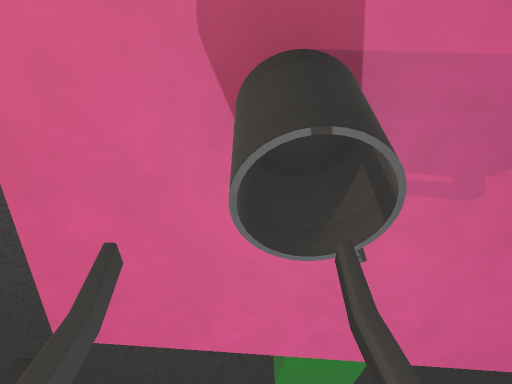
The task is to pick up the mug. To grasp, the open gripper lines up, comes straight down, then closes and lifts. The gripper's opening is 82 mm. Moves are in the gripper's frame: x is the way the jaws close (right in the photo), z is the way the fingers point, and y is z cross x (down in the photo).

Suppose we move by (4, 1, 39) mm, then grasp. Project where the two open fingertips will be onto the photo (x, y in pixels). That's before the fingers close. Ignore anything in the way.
(151, 189) and (329, 187)

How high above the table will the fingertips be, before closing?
81 mm

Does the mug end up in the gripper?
Yes
